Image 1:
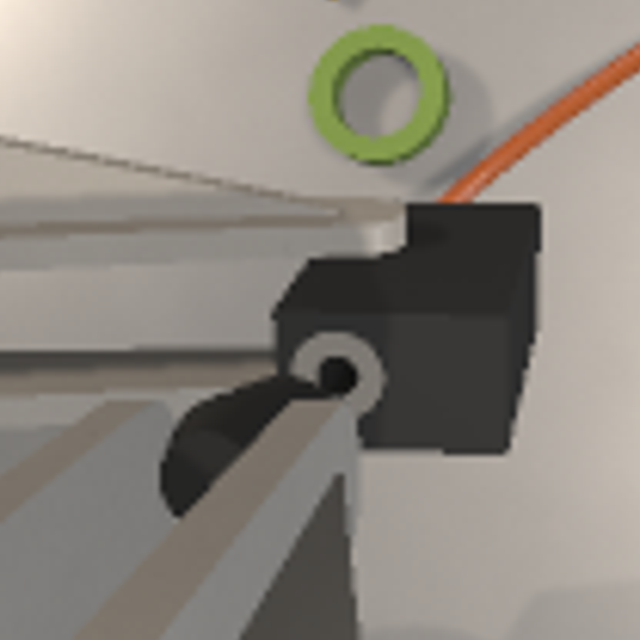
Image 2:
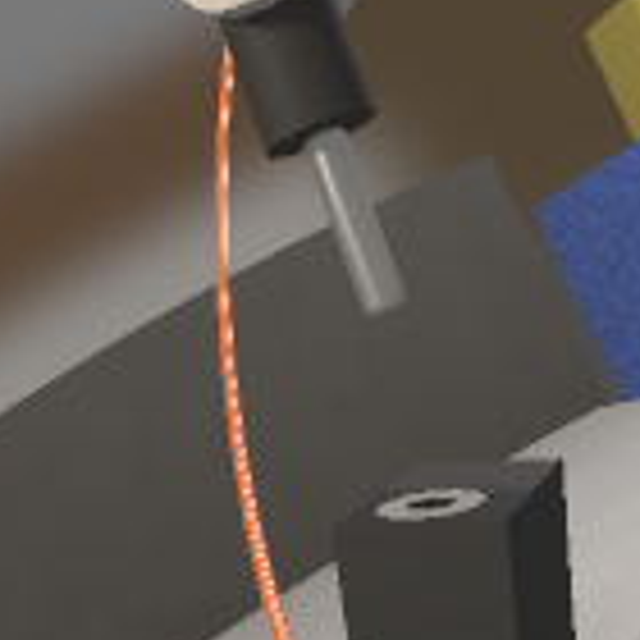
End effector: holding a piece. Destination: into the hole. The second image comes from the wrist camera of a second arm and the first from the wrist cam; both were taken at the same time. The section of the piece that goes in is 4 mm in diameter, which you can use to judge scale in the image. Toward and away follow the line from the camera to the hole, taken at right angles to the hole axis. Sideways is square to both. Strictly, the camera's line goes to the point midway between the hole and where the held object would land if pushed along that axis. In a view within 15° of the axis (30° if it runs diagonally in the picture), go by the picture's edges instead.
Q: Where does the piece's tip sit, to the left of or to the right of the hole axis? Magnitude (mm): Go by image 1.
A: Right, 1.3 mm
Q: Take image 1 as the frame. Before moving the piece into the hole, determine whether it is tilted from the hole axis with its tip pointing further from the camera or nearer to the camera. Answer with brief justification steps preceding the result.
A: Tip at (332, 413)
30 mm back along its center line: (245, 459)
If it were straight, that would be at (254, 573)
The difference has a component of 87.6 px nearer to the camera
At about 11.08 px/mm, that's 87.6 / 11.08 = 7.9 mm
Its rear end leans asin(7.9 / 30) = 15° that way, so its tip points further from the camera
=> Further
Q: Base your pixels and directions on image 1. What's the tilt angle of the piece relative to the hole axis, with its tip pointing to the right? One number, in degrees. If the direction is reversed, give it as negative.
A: 9
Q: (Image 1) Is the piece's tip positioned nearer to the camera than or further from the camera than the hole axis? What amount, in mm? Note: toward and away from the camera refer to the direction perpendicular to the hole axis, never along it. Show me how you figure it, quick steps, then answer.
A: Image 1: tip at (332, 413), hole at (337, 375)
Image 2: tip at (387, 310), hole at (431, 504)
Let g be the gap along the axis, d the offset away from image 1's camera, and s the offset to the right in image 1
s ≈ 1.3 mm
In image 1 it looks 3.3 mm out along the axis: 0.44 g + 0.9 d - 0.01 s = 3.3
In image 2 it looks 18.2 mm out along the axis: 0.97 g - 0.16 d + 0.15 s = 18.2
Solving: g = 17.7 mm, d = -5.0 mm
=> Nearer, 5.0 mm
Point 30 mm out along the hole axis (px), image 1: (269, 507)
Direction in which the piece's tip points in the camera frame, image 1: [0.02, -0.17, 0.99]
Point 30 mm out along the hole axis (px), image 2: (407, 171)
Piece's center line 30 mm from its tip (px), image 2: (281, 21)
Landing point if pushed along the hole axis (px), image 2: (404, 497)
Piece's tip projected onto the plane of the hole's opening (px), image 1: (367, 344)
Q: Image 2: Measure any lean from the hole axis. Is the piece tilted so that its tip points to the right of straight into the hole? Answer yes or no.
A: yes
